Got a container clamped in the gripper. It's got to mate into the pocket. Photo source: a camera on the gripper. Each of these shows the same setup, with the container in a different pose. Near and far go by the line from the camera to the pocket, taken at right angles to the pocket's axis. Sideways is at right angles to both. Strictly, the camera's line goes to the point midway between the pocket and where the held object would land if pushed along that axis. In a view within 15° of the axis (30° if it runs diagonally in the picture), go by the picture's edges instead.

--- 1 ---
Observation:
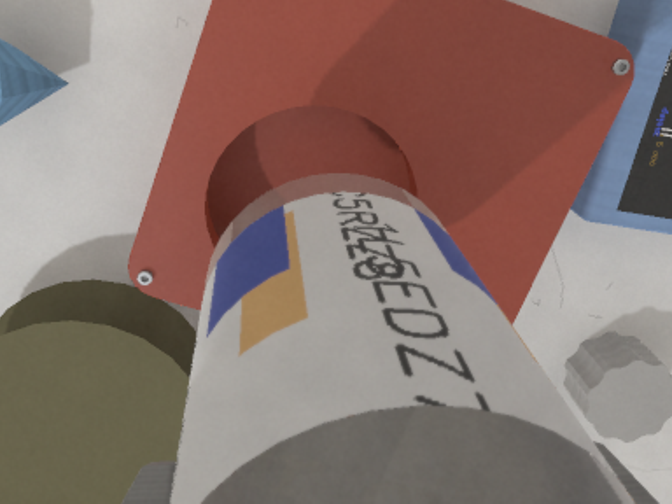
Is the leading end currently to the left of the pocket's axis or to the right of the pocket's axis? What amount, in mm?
Right, 0.7 mm

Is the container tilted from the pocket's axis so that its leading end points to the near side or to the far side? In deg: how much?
0°

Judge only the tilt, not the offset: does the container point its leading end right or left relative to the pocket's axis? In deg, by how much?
0°

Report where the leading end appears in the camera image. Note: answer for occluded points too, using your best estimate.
(332, 286)

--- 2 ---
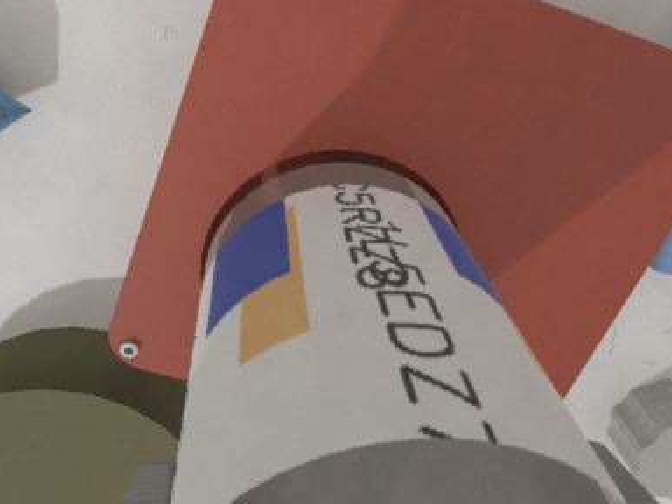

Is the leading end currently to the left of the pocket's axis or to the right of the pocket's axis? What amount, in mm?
0.0 mm

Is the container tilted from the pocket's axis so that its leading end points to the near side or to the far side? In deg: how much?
0°

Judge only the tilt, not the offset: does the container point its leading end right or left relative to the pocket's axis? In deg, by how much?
0°

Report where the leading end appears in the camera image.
(332, 273)

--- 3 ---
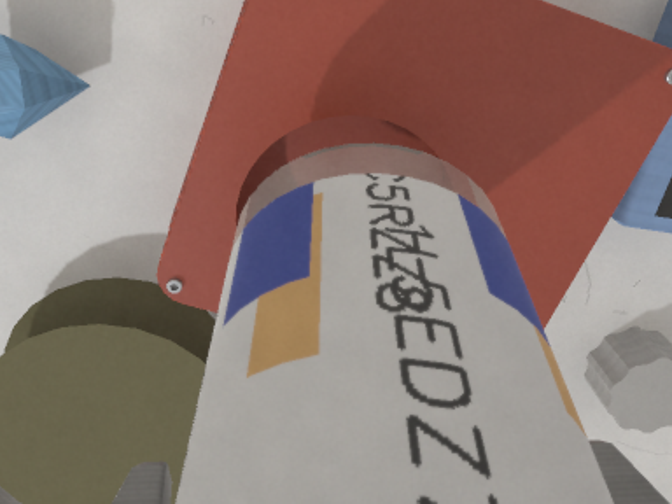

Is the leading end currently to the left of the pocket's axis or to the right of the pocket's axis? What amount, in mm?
Right, 2.3 mm

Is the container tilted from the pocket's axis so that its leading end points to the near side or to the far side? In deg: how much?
Near side, 7°

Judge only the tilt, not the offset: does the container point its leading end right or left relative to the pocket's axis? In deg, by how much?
Right, 9°

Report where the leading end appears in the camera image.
(365, 246)

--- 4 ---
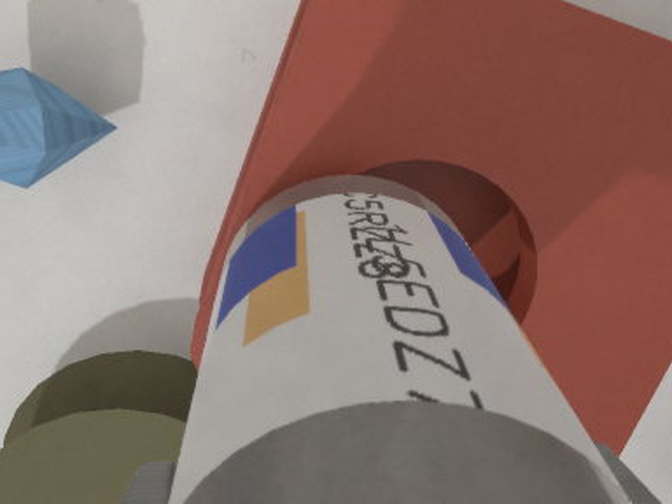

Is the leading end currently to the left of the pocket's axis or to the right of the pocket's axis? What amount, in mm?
Left, 13.4 mm

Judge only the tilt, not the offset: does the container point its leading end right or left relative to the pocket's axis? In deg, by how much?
Right, 3°

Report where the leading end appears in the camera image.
(346, 289)

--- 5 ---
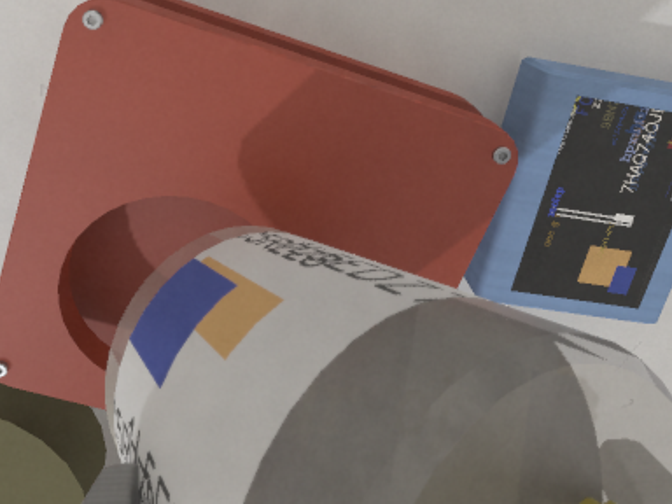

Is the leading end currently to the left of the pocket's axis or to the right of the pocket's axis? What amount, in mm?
Right, 15.3 mm

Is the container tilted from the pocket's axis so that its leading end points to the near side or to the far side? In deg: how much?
Far side, 24°

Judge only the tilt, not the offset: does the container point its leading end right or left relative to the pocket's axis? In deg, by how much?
Left, 21°

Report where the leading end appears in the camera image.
(237, 356)

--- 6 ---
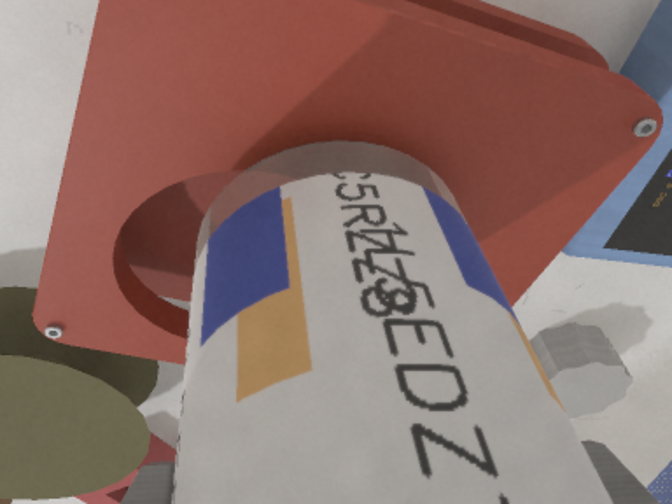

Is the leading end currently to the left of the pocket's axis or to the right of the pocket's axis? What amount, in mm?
Right, 18.1 mm

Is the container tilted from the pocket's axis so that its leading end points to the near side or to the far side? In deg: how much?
Far side, 2°

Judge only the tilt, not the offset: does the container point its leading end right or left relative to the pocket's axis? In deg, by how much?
Left, 1°

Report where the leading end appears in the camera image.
(328, 243)

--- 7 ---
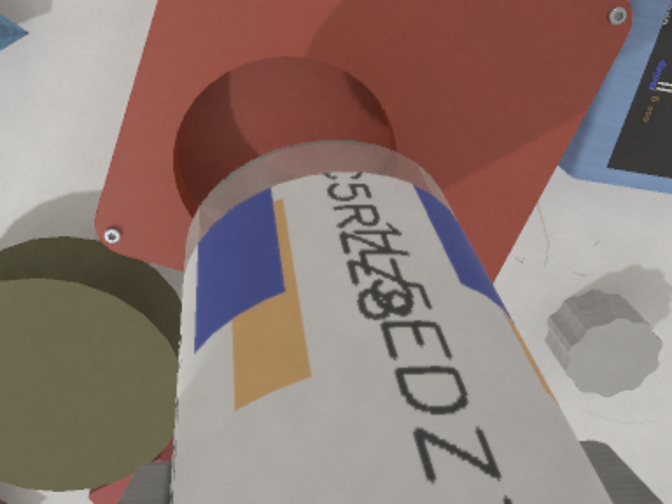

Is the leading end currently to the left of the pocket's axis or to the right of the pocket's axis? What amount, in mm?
Right, 4.5 mm

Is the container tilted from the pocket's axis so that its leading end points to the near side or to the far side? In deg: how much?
Near side, 12°

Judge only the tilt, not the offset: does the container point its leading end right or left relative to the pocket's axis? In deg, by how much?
Left, 2°

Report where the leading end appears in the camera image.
(318, 241)

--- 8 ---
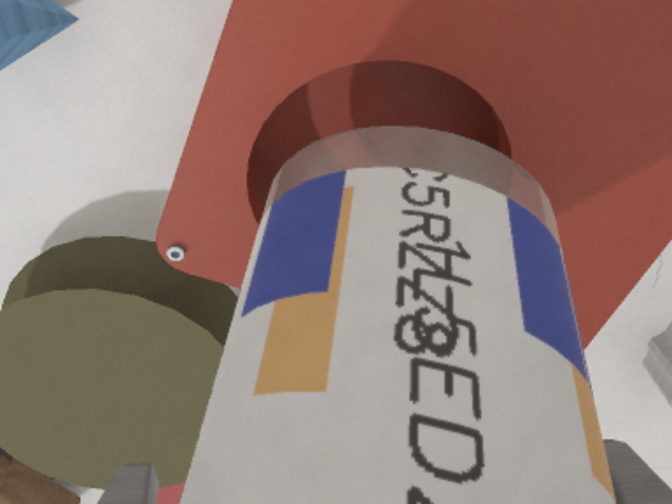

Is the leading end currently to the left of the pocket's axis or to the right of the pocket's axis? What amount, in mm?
Right, 2.9 mm

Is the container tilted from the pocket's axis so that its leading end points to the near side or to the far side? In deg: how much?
Near side, 13°

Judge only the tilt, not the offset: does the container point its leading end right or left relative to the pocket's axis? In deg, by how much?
Right, 15°

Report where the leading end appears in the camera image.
(403, 218)
